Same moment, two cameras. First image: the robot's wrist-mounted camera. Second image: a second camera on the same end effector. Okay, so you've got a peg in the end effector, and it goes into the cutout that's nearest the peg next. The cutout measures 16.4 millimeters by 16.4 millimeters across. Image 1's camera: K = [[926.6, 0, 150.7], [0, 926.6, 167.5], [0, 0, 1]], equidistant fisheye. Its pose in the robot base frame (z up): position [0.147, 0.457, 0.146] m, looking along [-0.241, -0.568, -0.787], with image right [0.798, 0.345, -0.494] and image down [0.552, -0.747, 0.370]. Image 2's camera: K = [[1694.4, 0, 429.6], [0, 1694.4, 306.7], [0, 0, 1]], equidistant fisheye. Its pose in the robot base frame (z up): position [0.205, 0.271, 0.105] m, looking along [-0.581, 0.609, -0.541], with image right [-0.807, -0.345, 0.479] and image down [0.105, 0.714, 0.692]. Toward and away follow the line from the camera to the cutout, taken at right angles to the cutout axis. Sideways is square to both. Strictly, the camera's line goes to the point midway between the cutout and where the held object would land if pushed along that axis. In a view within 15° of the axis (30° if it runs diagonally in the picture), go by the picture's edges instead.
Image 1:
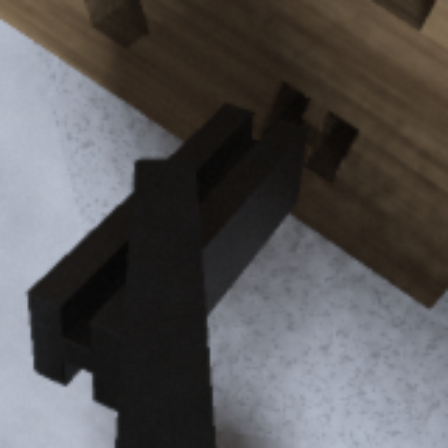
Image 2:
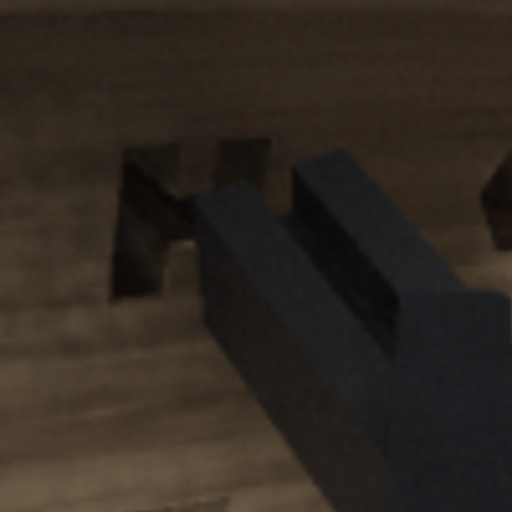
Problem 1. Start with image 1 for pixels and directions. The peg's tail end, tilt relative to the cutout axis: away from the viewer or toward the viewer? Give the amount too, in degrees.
Toward, 10.4 degrees

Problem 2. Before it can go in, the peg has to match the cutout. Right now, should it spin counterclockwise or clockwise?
clockwise

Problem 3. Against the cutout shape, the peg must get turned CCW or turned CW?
CW

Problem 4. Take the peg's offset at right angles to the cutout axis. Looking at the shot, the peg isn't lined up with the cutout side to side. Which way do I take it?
Right

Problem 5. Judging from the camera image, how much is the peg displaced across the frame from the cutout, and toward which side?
3.9 mm toward the left

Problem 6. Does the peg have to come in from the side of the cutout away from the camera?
Yes
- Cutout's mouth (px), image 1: (306, 135)
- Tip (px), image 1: (263, 152)
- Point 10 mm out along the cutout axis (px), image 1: (279, 166)
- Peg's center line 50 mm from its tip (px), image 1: (113, 316)
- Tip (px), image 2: (271, 234)
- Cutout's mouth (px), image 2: (192, 220)
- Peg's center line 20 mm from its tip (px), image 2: (368, 360)
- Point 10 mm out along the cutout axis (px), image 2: (240, 262)
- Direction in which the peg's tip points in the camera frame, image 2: [-0.50, -0.59, 0.63]
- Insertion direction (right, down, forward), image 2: [-0.56, -0.44, 0.70]
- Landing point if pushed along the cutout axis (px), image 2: (232, 202)
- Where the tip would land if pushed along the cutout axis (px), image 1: (284, 127)
